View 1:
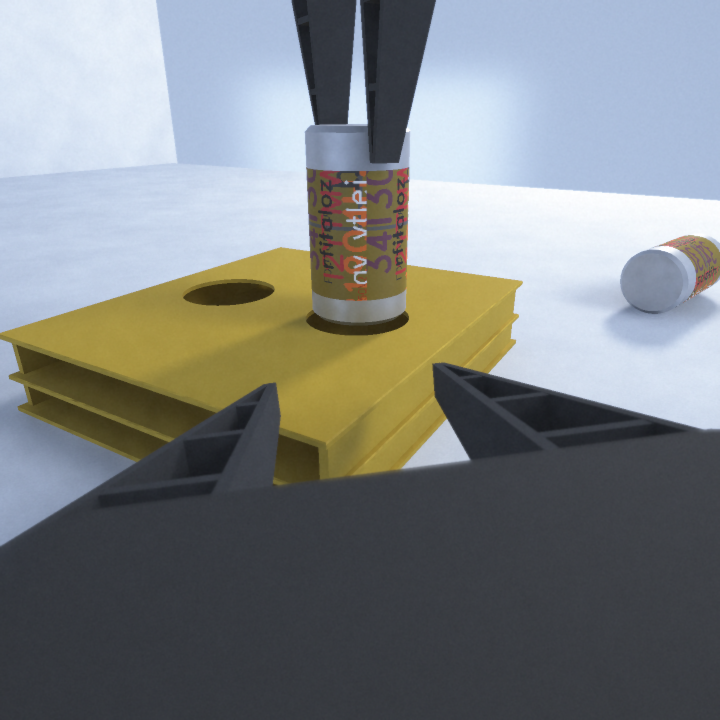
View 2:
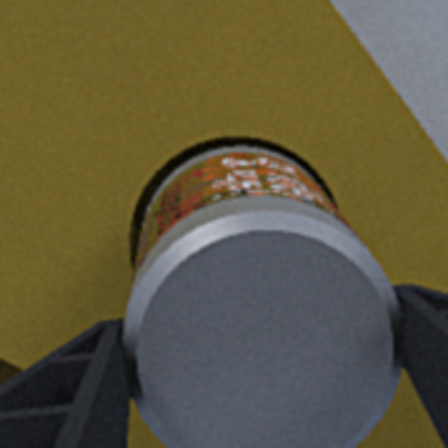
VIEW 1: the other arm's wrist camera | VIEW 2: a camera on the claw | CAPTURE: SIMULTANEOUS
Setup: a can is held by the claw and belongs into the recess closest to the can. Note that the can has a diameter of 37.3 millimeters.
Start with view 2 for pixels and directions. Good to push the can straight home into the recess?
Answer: Yes. It's lined up and straight, so push it straight in.
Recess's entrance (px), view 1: (357, 316)
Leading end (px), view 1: (359, 311)
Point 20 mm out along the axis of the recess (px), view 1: (356, 268)
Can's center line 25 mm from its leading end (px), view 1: (358, 249)
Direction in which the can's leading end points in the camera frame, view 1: [0.01, 0.92, 0.40]
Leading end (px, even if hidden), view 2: (239, 242)
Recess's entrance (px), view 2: (236, 243)
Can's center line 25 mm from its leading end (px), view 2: (246, 273)
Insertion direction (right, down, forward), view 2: [-0.09, -0.24, 0.97]
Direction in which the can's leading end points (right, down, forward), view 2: [-0.08, -0.24, 0.97]
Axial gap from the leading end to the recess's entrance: 2 mm
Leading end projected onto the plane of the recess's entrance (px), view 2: (238, 239)
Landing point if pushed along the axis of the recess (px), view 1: (359, 316)

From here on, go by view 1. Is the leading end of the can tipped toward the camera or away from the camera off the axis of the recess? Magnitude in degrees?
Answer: 0°

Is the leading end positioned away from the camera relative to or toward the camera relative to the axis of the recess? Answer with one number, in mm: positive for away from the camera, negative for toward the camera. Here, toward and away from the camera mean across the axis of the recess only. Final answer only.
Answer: 0
